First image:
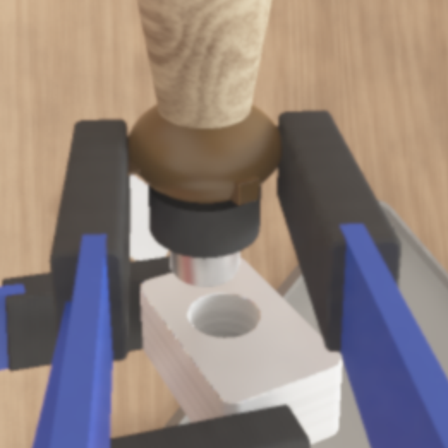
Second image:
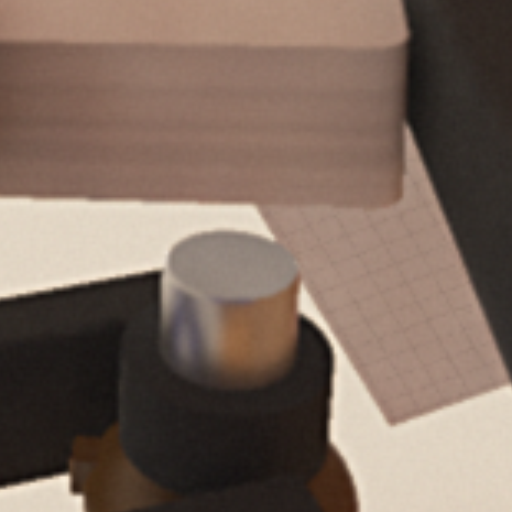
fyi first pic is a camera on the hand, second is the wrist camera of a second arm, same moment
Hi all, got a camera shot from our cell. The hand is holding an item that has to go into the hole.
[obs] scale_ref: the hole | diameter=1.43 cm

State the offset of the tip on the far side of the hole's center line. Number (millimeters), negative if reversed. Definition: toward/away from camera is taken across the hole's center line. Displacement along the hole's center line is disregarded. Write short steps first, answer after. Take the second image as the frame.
The second image: tip at [232, 263], hole at [211, 145]
The first image: tip at [204, 266], hole at [224, 314]
Let g be the gap along the axis, d the offset away from the second image's camera, and s the offset to the right in the second image
s ≈ 1.9 mm
In the second image it looks 11.5 mm out along the axis: 0.89 g - 0.45 d = 11.5
In the first image it looks -3.9 mm across the axis (right is positive): 0.9 d - 0.44 s = -3.9
Solving: g = 11.2 mm, d = -3.4 mm
So: -3.4
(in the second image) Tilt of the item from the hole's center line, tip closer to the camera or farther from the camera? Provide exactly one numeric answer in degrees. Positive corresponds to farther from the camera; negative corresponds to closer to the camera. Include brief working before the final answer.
Tip at [232, 263]
20 mm back along its center line: [223, 435]
If it were straight, that would be at [232, 435]
The difference has a component of 0.7 px closer to the camera
At about 6.21 px/mm, that's 0.7 / 6.21 = 0.1 mm
Its tail end leans asin(0.1 / 20) = 0° that way
So: 0
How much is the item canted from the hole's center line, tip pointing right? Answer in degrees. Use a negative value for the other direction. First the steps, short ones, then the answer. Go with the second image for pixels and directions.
Tip at [232, 263]
20 mm back along its center line: [223, 435]
If it were straight, that would be at [232, 435]
The difference has a component of 9.9 px left
At about 9.76 px/mm, that's 9.9 / 9.76 = 1.0 mm
Its tail end leans asin(1.0 / 20) = 3° that way, so its tip points right
So: 3
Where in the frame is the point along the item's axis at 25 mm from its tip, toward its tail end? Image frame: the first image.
[204, 156]
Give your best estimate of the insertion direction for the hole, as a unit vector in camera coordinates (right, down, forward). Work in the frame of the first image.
[0.04, 0.94, 0.35]
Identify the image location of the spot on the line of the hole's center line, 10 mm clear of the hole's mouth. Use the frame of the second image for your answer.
[212, 234]
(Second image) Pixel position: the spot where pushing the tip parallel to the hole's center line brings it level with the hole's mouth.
[231, 161]
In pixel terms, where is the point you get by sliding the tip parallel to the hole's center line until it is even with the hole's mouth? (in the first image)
[205, 313]
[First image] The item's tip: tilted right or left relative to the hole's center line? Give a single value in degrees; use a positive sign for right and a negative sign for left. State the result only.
-1
